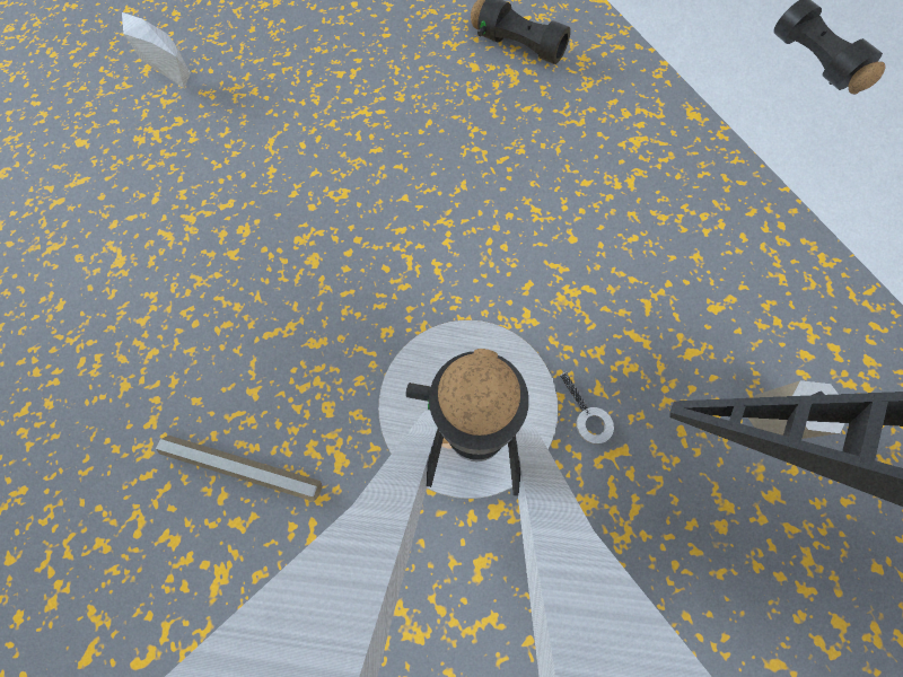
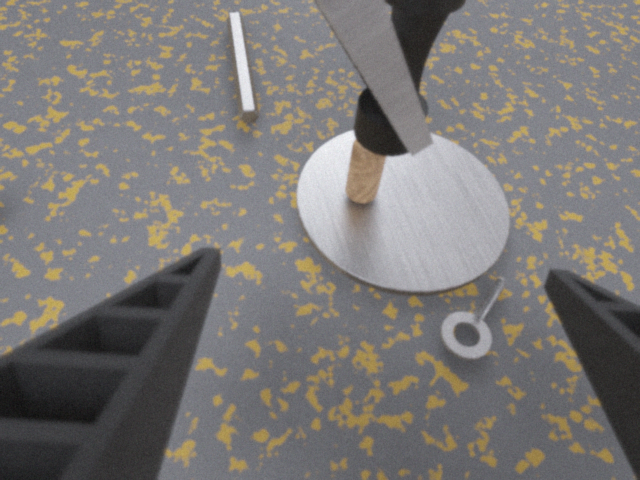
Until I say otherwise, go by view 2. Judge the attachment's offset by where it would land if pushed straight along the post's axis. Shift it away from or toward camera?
Away
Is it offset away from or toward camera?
Toward
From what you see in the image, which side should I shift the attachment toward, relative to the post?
The left
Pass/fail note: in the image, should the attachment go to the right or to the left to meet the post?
To the left
